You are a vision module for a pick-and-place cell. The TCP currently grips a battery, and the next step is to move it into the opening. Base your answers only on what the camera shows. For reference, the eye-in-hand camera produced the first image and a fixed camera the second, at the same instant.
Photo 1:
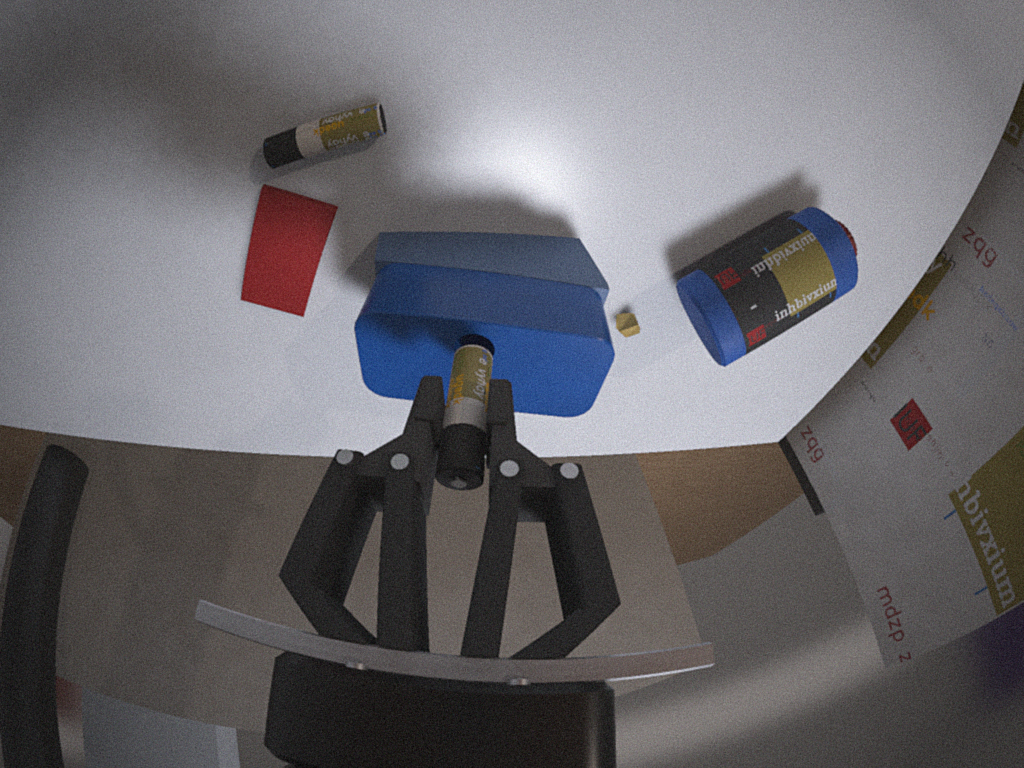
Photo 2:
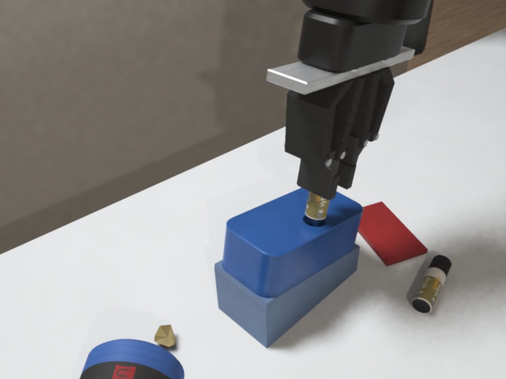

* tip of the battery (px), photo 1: [473, 358]
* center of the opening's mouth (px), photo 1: [474, 349]
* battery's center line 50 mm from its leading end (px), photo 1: [459, 480]
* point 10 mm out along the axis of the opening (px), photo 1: [471, 368]
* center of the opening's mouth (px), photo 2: [314, 220]
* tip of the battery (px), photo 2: [315, 214]
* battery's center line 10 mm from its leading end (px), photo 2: [318, 201]
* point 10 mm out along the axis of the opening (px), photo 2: [316, 207]
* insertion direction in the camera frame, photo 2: [-0.11, 0.86, 0.49]
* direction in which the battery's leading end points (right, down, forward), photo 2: [-0.11, 0.86, 0.49]
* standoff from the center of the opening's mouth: 5 mm
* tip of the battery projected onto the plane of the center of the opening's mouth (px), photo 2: [314, 220]
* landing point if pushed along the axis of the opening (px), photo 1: [474, 349]
